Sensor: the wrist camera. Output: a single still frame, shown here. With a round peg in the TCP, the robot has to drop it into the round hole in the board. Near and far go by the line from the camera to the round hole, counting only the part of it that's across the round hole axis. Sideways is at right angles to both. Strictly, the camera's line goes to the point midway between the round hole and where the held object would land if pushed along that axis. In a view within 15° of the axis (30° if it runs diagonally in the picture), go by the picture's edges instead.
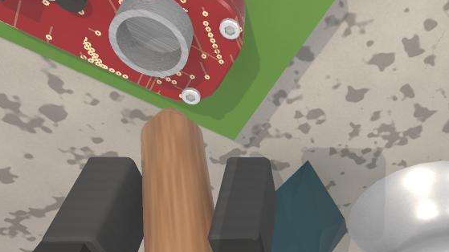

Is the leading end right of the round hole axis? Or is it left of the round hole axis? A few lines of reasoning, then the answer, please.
Leading end at [170, 115], round hole at [149, 45]
Gap along the axis ≈ 20.8 mm
Pushed straight in, it lands at [183, 65]
Its miss has a component of 38.2 px right
Scale that way ≈ 4.68 px/mm
Offset = 38.2 / 4.68 = 8.2 mm
Final answer: Right
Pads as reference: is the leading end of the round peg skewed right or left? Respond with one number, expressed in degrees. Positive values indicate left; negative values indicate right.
17
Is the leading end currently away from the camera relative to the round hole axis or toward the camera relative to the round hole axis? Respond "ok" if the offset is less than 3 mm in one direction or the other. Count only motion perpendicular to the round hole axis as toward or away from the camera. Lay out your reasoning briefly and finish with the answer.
Leading end at [170, 115], round hole at [149, 45]
Gap along the axis ≈ 20.8 mm
Pushed straight in, it lands at [183, 65]
Its miss has a component of 5.3 px away from the camera
Scale that way ≈ 3.42 px/mm
Offset = 5.3 / 3.42 = 1.5 mm
Final answer: ok
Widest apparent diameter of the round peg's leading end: 23 px
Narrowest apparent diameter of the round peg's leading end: 17 px
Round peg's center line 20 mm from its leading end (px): [176, 180]
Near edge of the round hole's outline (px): [156, 20]
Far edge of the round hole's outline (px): [143, 68]
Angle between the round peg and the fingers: 17°
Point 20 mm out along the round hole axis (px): [131, 93]
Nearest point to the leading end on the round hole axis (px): [130, 96]
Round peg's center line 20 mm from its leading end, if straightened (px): [154, 180]
